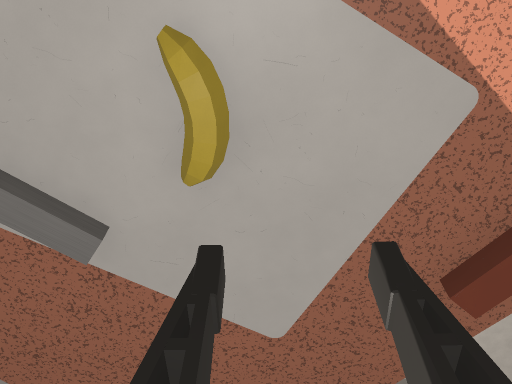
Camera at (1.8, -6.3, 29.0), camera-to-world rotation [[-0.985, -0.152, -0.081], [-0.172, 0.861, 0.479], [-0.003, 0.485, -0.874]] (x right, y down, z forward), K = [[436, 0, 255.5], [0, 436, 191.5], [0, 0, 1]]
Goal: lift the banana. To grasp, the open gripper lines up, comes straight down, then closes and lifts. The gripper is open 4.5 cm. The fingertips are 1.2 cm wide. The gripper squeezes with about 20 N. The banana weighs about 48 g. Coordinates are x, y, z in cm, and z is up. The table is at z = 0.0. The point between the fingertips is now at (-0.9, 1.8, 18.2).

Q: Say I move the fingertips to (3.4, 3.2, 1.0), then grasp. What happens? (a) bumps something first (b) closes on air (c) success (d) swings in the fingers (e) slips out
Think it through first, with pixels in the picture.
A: Open fingertips: (174, 107) and (242, 105)
Their height above the table: 1.0 cm
Way in: clear.
The fingers overlap it by 1.6 cm from their tips.
Width at the pads: 3.0 cm
Once gripped, the pads press on it head-on.
Weight: about 48 g
Center of mass: (199, 114), 0.5 cm horizontally from the middle of where it's gripped
The pads can hold that.
Answer: c
